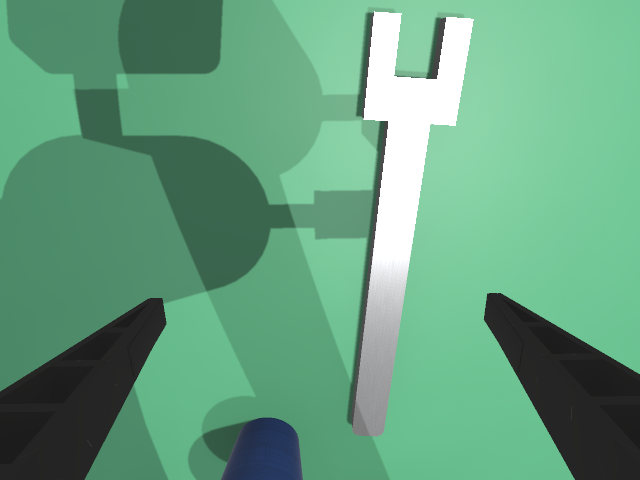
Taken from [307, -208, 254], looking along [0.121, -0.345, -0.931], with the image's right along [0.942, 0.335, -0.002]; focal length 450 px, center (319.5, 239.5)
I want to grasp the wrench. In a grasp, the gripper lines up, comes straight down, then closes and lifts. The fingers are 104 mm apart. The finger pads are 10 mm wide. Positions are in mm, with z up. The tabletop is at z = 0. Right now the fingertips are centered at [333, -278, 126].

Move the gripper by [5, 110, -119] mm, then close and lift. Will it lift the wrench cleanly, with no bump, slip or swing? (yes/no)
no
